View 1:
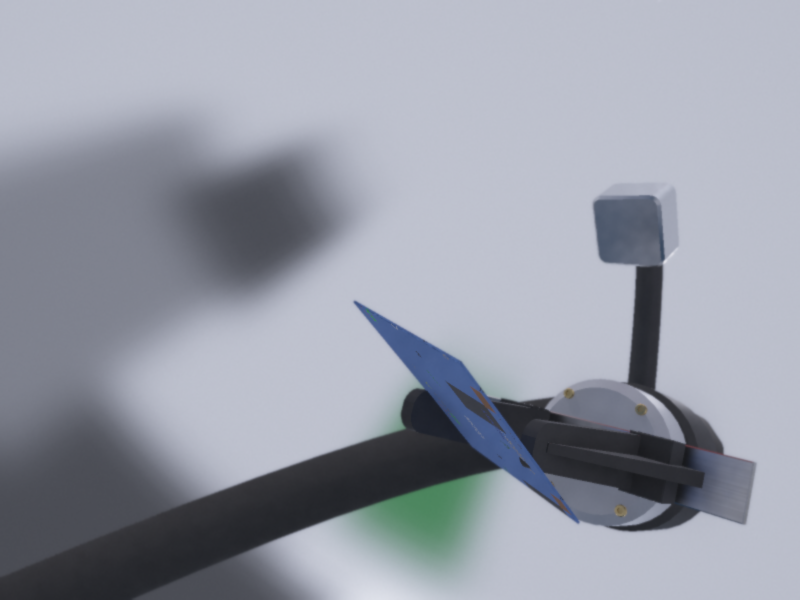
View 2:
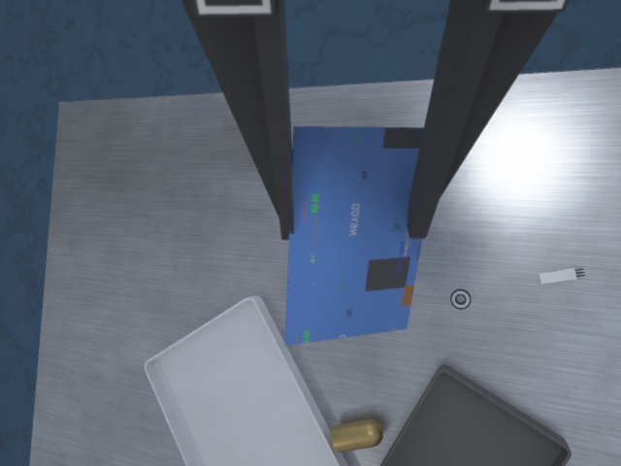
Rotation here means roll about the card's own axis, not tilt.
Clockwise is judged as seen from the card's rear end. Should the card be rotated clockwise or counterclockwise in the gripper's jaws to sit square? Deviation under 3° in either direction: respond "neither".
clockwise

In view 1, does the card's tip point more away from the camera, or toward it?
toward

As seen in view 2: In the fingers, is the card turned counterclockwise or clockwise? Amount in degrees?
counterclockwise, 17°

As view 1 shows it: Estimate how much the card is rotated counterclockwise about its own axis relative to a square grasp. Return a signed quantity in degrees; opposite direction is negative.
-17
